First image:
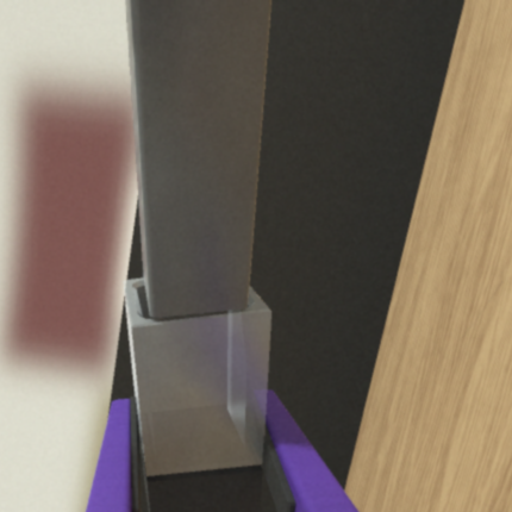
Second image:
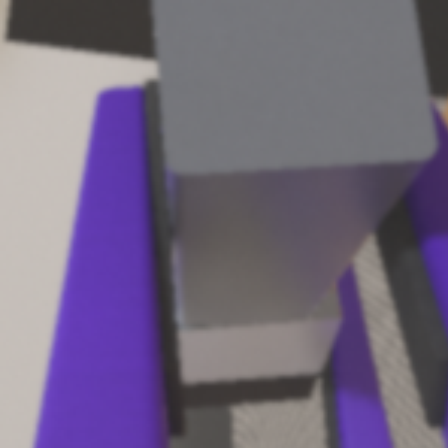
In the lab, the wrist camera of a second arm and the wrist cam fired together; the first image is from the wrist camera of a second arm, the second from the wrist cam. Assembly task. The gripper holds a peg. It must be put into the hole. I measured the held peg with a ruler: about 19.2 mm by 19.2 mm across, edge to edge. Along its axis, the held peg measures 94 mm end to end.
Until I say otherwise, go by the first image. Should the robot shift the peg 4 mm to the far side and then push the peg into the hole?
Not yet. Swing the peg's rear end 6.5° to the far side, pivoting on its leading end. Then make that move, and guide it straight in.
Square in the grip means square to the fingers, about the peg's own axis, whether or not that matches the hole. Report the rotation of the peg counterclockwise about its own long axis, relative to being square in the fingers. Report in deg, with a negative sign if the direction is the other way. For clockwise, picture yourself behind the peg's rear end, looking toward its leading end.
0.0
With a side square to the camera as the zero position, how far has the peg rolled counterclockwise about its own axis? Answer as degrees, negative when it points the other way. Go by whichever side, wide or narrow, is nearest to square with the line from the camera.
8.6
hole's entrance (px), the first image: (188, 292)
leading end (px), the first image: (191, 290)
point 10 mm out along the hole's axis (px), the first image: (186, 248)
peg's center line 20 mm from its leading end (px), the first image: (191, 195)
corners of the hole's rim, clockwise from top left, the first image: (135, 282), (225, 270), (252, 305), (143, 318)
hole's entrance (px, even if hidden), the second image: (233, 234)
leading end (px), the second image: (237, 257)
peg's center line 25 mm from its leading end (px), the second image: (245, 224)
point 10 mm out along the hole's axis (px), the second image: (234, 213)
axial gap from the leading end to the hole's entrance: 2 mm
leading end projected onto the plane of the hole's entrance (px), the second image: (237, 261)
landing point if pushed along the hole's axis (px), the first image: (192, 299)
